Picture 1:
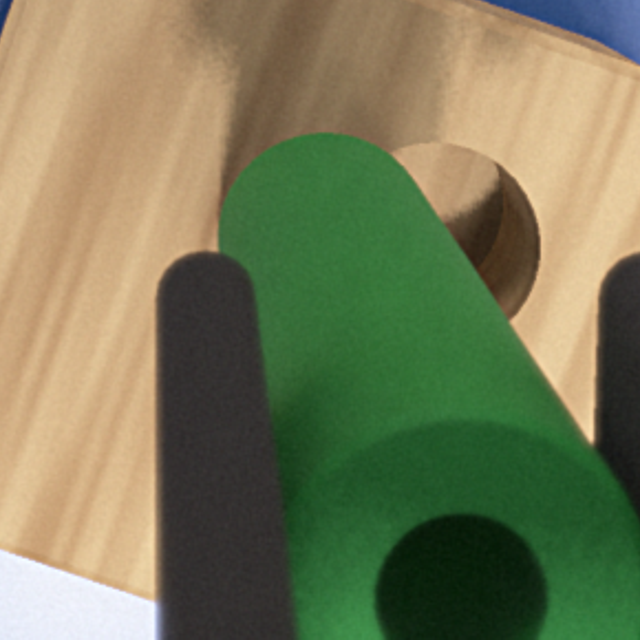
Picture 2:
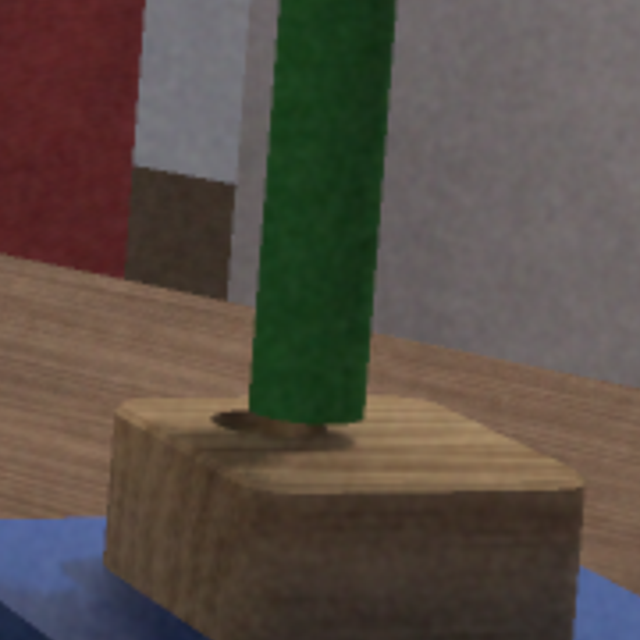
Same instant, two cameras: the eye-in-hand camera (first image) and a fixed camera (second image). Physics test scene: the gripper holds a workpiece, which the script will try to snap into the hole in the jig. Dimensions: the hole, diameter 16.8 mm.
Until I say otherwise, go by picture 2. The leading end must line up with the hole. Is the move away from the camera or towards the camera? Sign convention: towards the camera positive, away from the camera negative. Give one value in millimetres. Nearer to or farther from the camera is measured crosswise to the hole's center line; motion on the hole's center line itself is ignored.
-7.3
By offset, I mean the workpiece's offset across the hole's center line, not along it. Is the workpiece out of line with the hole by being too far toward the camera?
Yes
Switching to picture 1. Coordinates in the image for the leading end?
[324, 239]
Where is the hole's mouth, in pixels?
[434, 248]
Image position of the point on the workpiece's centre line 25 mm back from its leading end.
[349, 304]
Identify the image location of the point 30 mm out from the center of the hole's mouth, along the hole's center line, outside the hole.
[484, 329]
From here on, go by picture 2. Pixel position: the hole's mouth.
[268, 423]
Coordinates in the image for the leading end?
[306, 412]
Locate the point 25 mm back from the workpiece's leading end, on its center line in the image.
[319, 237]
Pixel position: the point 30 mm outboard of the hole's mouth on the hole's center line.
[284, 216]
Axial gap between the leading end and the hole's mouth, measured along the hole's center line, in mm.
3.6 mm
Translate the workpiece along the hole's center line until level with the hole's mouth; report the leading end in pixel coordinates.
[304, 437]
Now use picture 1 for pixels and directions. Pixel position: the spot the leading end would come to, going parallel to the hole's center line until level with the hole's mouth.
[321, 230]
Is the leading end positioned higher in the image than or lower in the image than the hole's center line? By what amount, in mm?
higher, 1.4 mm
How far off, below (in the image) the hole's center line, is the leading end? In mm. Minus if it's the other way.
-1.4
